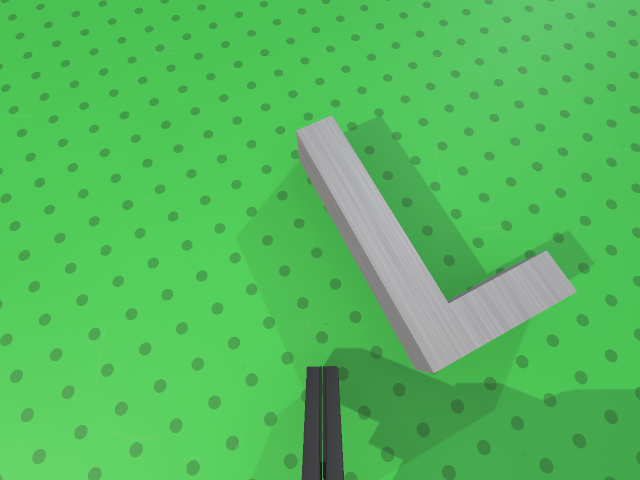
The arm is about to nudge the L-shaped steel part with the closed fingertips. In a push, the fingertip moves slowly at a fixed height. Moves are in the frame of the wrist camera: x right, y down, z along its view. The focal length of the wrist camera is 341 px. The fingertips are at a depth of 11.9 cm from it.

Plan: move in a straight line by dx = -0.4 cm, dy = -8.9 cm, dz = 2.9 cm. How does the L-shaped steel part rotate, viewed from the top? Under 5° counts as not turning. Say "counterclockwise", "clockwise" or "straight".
clockwise
